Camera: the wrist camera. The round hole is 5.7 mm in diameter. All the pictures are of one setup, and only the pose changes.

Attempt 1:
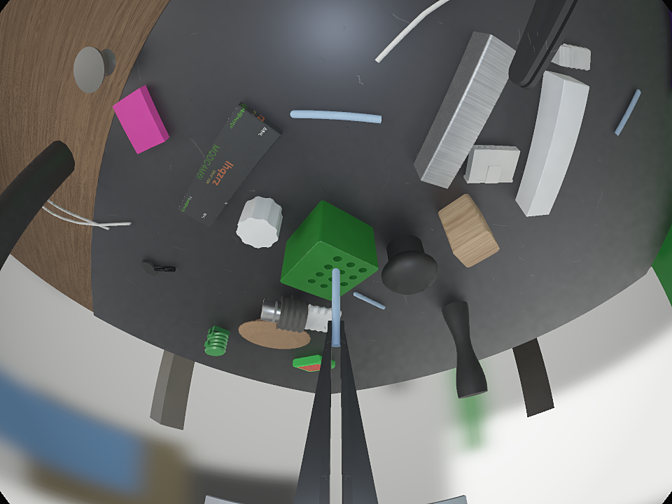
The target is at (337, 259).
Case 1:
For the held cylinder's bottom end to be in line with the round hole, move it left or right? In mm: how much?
1.1 mm right
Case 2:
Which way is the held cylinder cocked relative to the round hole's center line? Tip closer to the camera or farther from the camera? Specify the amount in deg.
0°
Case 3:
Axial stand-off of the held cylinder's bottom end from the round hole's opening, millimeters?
7.1 mm

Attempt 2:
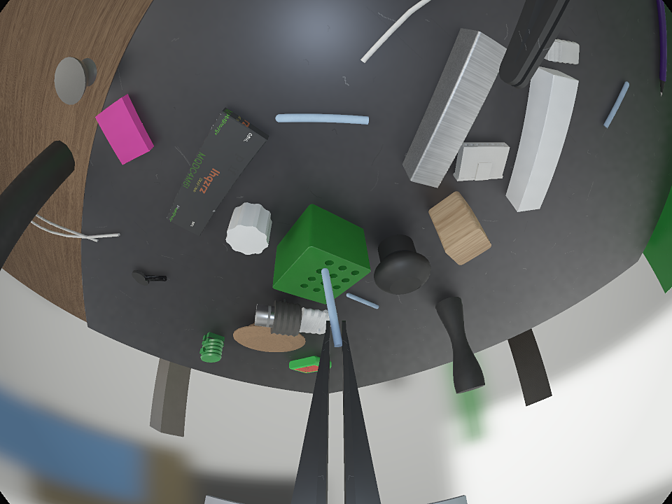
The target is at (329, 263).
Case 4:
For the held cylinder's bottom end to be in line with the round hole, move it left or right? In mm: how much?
3.1 mm right
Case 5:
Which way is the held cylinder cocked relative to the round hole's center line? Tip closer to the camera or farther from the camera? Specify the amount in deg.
1° closer
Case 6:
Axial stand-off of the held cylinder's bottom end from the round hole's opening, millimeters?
4.7 mm

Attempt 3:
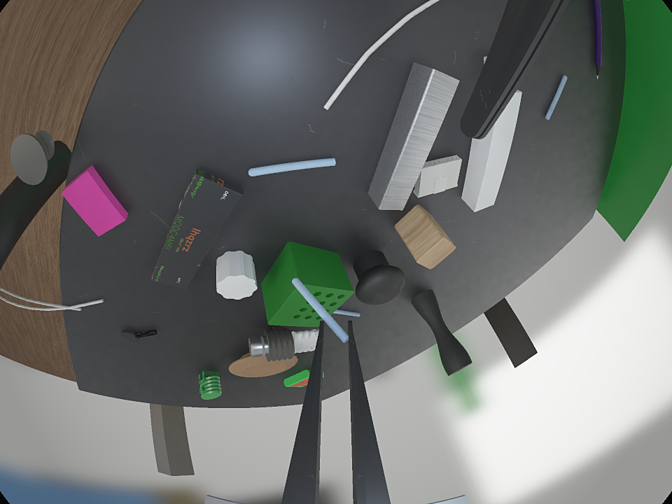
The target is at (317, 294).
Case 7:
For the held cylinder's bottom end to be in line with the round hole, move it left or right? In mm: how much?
12.3 mm right
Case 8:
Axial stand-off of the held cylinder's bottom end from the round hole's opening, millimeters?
0.3 mm

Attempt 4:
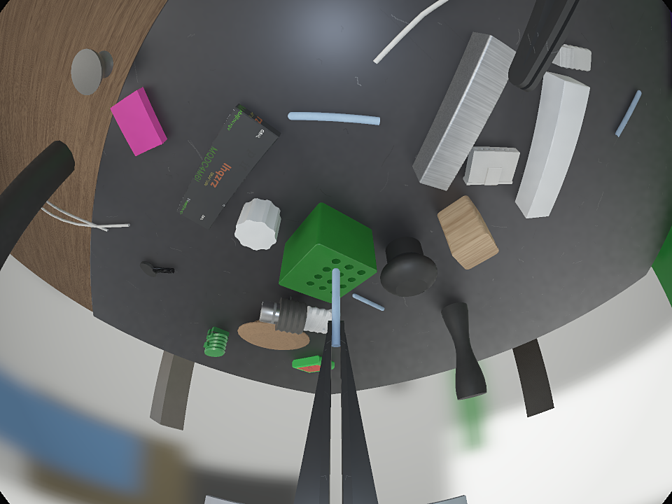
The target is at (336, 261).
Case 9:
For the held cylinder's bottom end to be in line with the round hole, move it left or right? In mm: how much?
0.0 mm
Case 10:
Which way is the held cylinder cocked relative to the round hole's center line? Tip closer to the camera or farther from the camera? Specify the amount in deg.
0°
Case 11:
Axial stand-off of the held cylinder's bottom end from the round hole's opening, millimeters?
5.5 mm

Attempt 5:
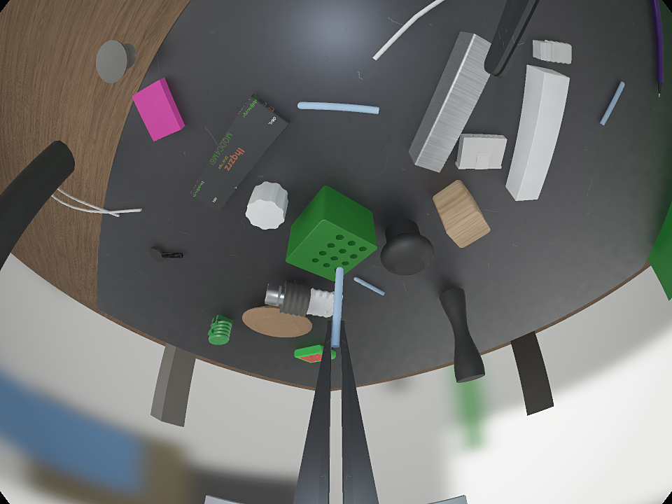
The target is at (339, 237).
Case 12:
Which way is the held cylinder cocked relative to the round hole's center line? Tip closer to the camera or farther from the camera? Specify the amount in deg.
2° closer
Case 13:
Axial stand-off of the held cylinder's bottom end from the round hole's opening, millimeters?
27.4 mm
